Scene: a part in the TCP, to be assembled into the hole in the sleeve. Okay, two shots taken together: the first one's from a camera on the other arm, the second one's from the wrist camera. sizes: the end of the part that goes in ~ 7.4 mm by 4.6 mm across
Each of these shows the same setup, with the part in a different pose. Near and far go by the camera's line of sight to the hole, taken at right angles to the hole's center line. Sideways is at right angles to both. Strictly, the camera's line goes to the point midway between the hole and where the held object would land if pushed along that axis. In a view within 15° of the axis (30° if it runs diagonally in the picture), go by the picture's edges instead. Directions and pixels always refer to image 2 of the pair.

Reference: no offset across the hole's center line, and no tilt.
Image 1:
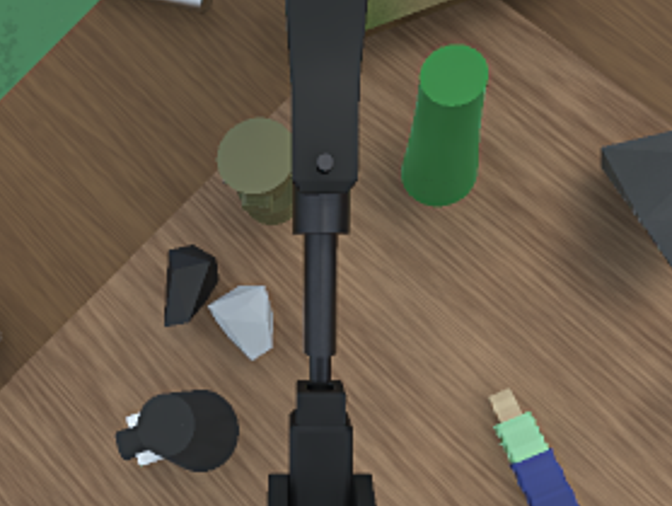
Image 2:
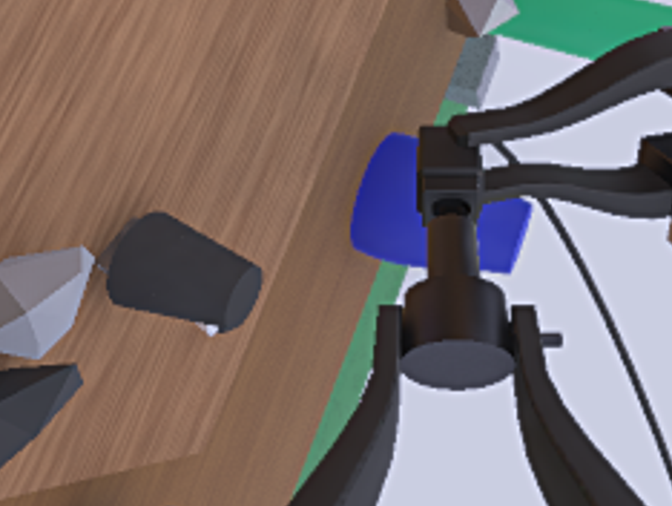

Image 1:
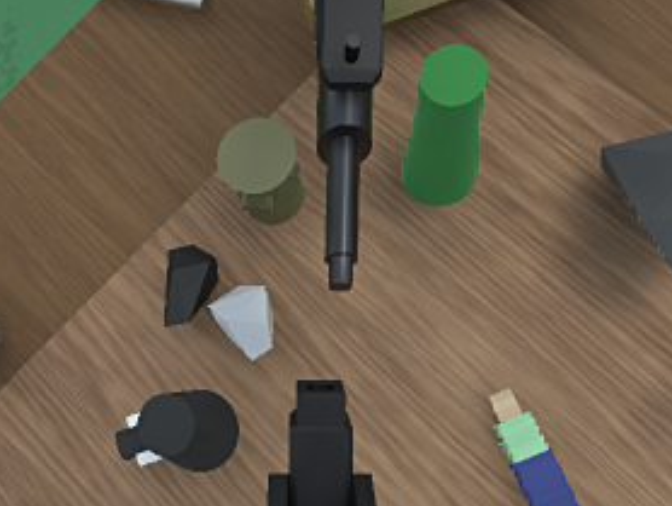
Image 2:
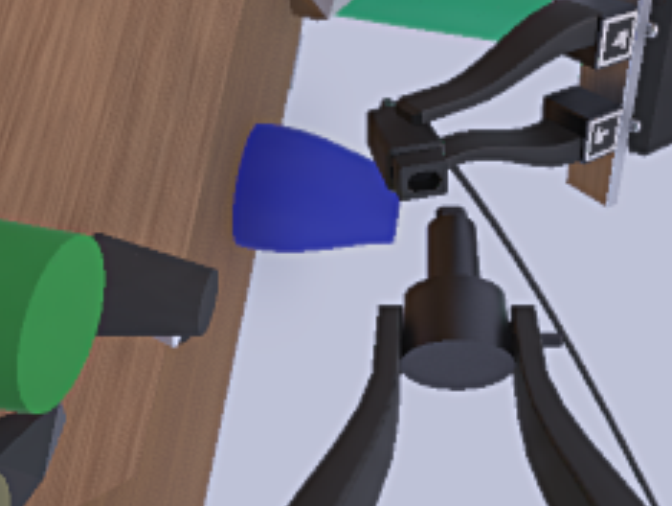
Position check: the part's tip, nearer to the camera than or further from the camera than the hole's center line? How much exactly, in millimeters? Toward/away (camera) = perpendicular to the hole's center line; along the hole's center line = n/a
nearer, 3.7 mm

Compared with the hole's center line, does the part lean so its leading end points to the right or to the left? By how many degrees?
right, 15°

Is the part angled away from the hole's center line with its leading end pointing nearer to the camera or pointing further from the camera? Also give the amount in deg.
further, 9°
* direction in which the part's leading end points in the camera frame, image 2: [0.00, -0.50, 0.86]

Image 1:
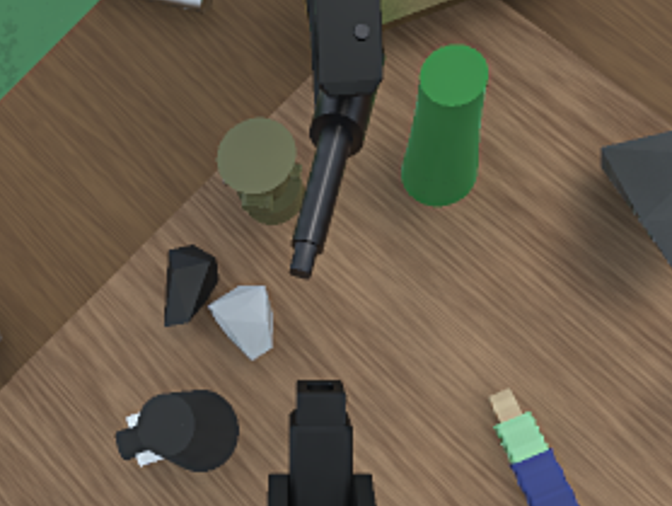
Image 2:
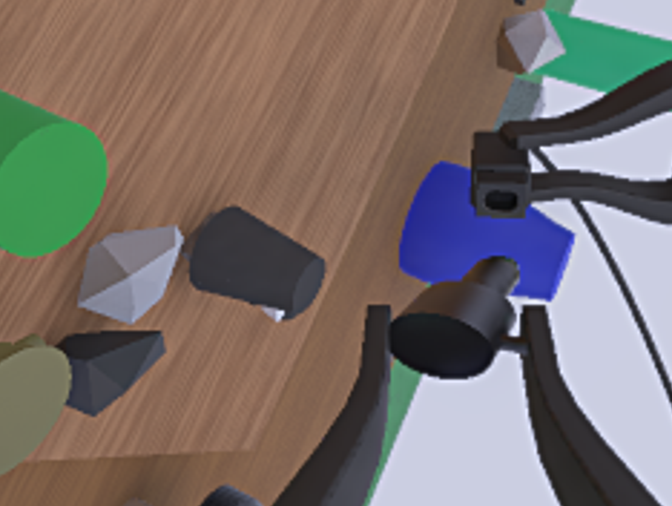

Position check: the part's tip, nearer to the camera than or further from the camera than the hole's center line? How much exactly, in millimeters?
further, 4.2 mm

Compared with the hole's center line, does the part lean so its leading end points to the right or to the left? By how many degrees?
right, 14°

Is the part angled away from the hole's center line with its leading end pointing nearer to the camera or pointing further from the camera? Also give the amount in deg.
further, 16°
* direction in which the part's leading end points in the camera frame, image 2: [0.32, -0.18, 0.93]

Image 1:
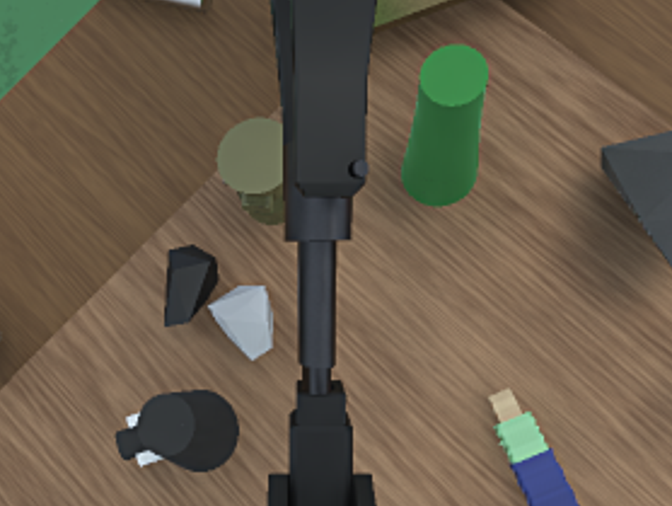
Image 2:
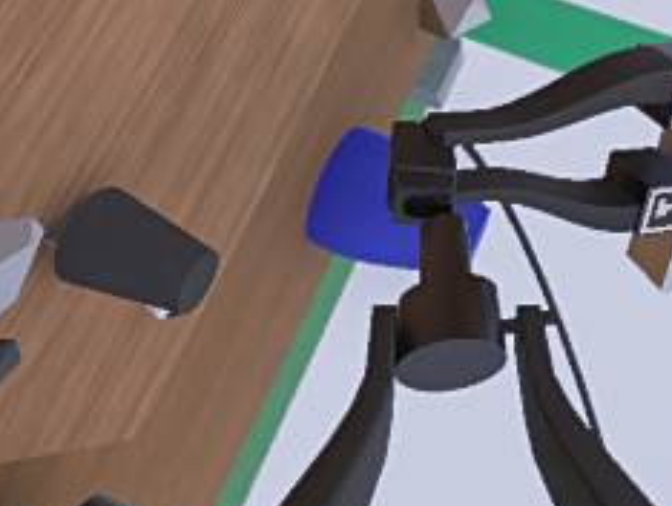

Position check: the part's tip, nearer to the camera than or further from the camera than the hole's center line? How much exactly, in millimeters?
further, 1.5 mm

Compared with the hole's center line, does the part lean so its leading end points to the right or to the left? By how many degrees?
0°

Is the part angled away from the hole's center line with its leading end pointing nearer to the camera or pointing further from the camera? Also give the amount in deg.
0°
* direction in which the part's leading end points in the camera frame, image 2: [-0.02, -0.50, 0.86]

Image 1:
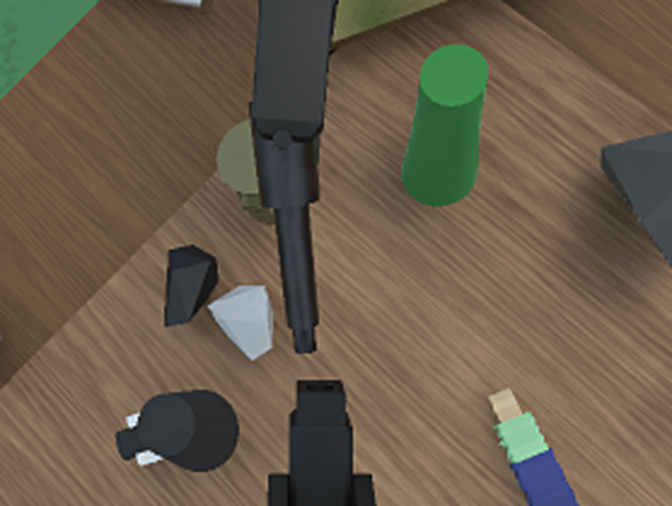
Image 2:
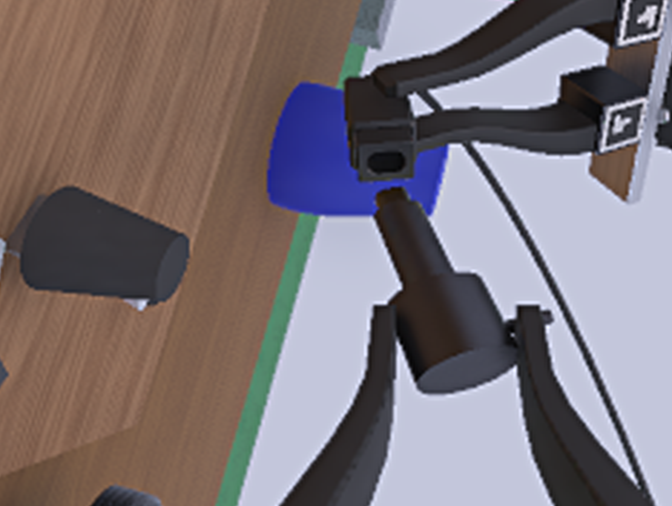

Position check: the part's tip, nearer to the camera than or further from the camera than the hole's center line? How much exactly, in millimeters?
further, 3.0 mm

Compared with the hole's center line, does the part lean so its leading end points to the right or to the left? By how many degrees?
left, 10°

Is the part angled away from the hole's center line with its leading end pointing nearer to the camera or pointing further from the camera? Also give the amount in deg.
nearer, 7°
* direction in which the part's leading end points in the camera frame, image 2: [-0.33, -0.62, 0.71]
